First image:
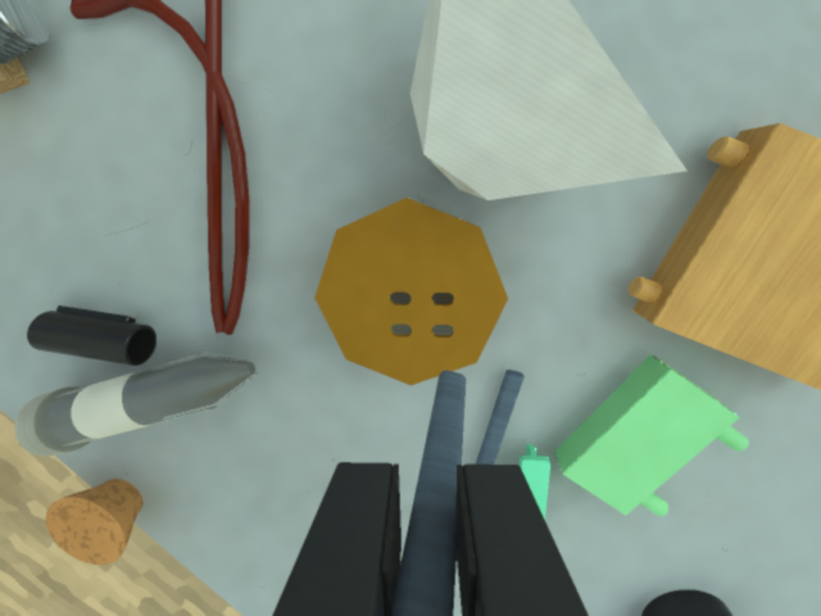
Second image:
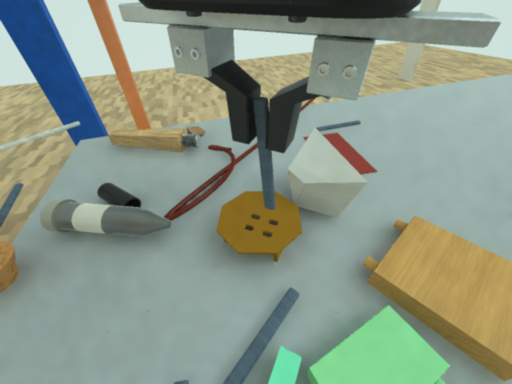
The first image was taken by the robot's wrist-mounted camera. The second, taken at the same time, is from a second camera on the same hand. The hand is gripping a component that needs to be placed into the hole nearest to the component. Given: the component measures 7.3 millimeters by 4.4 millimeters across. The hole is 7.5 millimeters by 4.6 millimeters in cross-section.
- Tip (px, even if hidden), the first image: [452, 378]
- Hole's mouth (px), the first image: [442, 331]
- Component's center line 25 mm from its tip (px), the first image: [445, 436]
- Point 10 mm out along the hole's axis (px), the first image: [442, 342]
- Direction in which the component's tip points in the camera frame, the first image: [0.18, -0.26, 0.95]
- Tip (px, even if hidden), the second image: [270, 207]
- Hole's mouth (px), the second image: [267, 233]
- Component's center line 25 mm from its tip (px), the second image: [266, 172]
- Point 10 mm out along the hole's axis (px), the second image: [267, 224]
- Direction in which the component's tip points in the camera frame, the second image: [0.11, 0.80, 0.59]
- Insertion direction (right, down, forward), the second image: [0.05, 0.78, 0.63]
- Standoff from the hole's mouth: 29 mm
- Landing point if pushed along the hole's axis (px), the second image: [270, 237]
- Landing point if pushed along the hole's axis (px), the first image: [451, 336]
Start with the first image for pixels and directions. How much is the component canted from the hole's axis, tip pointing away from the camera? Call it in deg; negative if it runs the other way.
1
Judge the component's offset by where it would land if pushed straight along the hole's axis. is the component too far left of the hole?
no
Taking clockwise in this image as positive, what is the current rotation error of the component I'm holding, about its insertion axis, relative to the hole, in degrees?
+12°
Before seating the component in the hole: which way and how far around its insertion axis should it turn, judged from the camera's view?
counterclockwise 12°
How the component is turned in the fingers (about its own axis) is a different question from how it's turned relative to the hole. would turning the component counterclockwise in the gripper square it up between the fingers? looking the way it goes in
yes
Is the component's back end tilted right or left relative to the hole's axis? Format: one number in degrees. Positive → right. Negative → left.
-4
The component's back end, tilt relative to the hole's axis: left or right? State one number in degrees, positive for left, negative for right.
4
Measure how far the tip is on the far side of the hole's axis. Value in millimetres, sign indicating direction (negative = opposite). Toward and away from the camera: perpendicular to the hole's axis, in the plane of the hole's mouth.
2
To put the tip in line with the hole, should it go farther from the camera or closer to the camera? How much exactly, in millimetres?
2 mm closer
